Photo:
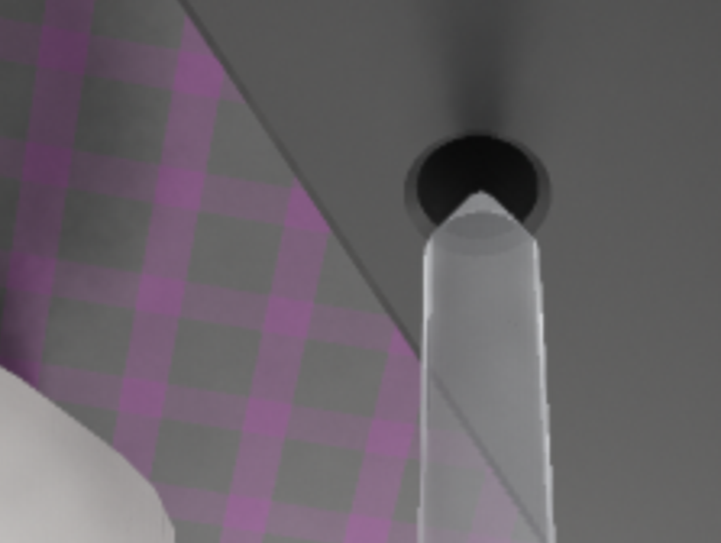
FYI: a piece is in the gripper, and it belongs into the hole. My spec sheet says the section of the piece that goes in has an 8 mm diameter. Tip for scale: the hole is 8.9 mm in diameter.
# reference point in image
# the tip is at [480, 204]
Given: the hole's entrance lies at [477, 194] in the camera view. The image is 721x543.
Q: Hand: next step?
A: It's lined up and straight, so slide it straight in.
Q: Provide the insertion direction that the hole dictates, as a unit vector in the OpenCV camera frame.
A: [-0.01, -0.52, 0.85]
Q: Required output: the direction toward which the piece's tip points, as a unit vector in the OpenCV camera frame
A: [-0.01, -0.52, 0.85]
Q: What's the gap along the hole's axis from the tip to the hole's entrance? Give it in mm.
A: 1 mm
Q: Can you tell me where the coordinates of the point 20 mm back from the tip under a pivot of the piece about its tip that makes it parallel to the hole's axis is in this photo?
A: [482, 368]
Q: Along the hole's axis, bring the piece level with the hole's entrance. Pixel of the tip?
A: [480, 196]
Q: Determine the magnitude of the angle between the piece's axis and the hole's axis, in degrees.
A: 0
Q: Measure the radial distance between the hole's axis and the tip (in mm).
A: 0
